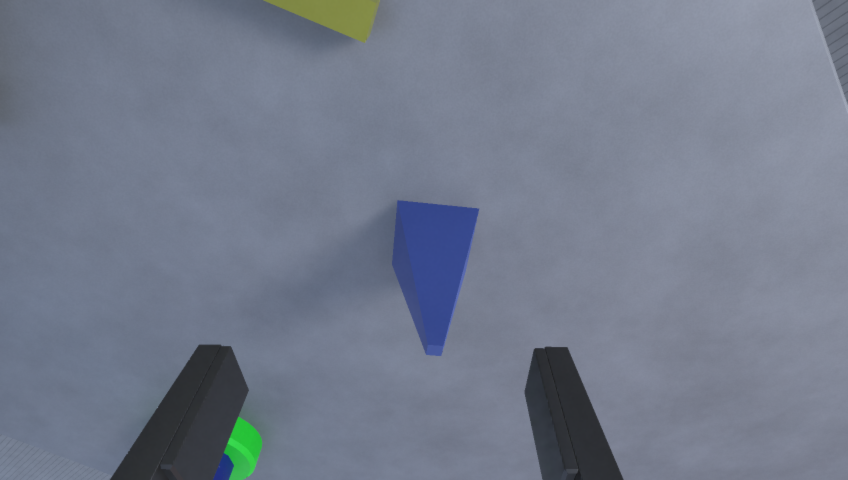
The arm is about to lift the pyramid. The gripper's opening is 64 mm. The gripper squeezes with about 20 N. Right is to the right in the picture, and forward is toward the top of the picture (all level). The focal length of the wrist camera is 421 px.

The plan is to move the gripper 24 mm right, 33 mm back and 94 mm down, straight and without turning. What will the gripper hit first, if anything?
Nothing
